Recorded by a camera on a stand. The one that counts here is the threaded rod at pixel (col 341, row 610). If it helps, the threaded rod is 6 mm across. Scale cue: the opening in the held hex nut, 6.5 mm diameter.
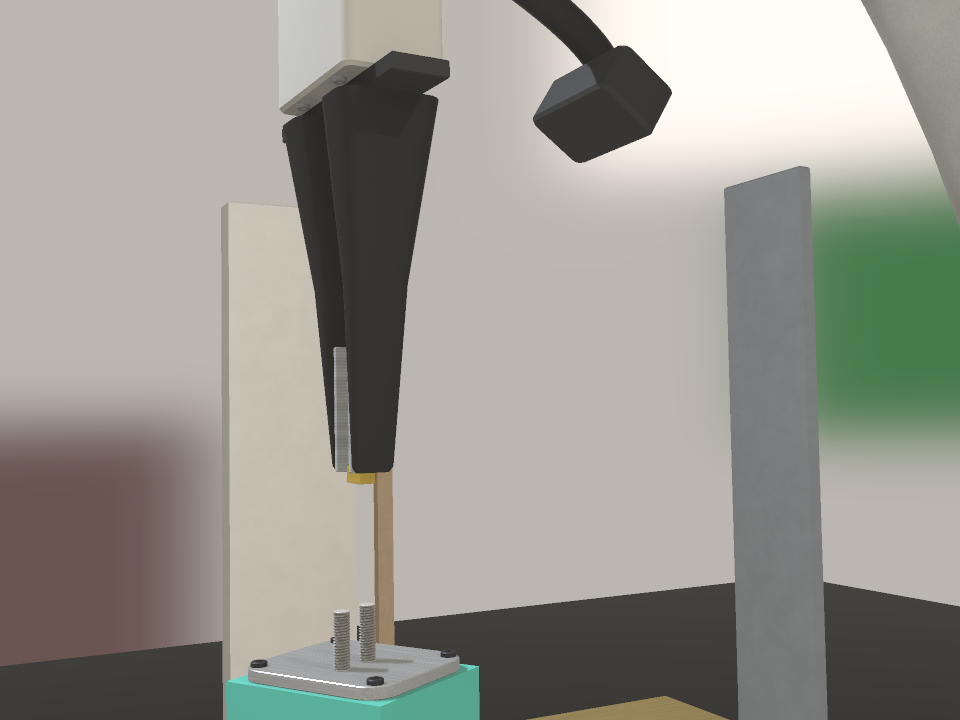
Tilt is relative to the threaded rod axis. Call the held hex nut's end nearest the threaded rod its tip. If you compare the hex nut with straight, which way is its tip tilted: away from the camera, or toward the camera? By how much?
Away from the camera, 8 degrees

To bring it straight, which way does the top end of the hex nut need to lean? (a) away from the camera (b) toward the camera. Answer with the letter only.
a

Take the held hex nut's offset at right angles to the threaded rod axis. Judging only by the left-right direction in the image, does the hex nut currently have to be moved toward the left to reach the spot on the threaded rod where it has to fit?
Yes

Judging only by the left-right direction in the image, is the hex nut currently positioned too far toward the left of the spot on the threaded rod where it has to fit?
No

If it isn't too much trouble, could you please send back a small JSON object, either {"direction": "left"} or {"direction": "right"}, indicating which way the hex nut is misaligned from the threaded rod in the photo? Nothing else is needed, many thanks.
{"direction": "right"}

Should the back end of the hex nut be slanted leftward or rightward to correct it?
It should be slanted leftward.

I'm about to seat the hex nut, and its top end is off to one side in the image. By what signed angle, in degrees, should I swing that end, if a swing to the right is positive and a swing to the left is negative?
-3°

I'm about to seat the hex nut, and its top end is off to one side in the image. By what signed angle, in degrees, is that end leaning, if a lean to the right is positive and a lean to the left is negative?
3°
